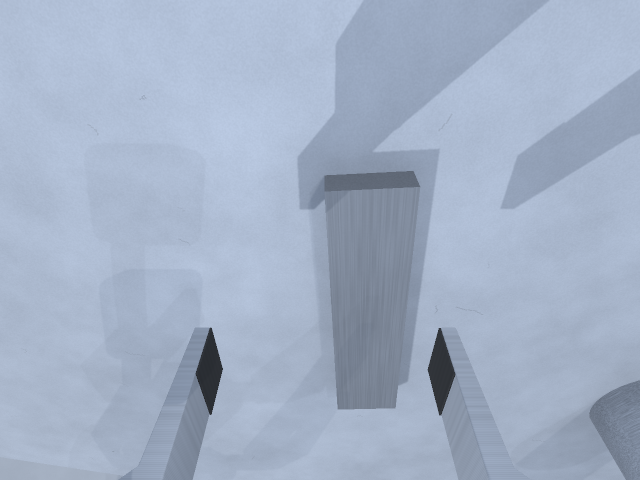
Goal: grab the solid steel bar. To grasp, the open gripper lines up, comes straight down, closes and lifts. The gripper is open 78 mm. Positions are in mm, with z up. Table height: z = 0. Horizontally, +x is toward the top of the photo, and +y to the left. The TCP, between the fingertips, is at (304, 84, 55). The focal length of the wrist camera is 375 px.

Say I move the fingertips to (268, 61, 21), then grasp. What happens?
The fingers miss it, and close on air.

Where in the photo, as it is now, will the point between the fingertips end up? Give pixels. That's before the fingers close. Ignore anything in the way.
(370, 338)

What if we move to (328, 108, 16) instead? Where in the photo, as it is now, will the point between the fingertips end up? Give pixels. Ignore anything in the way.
(266, 232)
